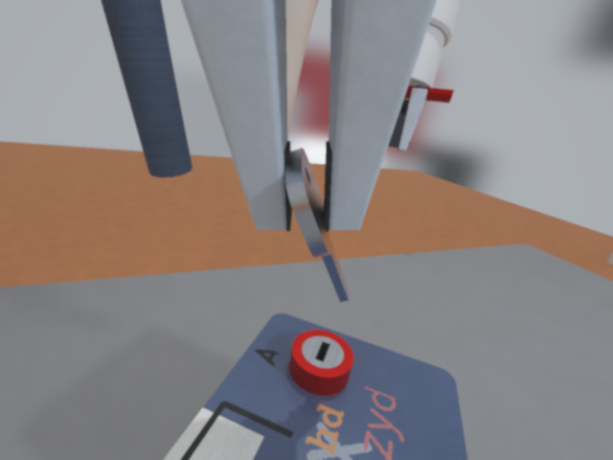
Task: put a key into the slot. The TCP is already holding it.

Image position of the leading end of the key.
(345, 295)
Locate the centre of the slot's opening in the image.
(322, 351)
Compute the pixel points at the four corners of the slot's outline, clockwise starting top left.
(322, 341), (330, 344), (323, 362), (314, 359)
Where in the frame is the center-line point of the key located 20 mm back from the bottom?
(327, 248)
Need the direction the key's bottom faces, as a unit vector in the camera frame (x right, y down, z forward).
[0.31, 0.74, 0.60]
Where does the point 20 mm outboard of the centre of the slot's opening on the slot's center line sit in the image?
(332, 303)
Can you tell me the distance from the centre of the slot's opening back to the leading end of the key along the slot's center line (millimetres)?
27.2
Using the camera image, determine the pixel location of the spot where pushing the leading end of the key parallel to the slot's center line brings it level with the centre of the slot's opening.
(329, 363)
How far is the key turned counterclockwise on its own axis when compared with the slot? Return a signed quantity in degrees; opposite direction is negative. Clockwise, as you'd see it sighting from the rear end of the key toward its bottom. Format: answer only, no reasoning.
19
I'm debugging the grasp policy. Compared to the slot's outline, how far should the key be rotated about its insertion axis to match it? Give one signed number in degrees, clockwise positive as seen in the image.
19°
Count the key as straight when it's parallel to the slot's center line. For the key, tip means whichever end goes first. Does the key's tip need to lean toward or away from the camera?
It needs to lean toward the camera.
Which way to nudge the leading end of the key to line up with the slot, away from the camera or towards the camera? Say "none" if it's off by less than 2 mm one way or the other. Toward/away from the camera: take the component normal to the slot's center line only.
Away
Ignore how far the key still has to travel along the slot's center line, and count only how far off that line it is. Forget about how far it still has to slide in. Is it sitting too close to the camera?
Yes
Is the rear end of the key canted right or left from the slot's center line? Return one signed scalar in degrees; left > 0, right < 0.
21
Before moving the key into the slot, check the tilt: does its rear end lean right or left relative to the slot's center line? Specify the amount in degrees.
21° left
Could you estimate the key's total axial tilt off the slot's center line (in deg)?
31
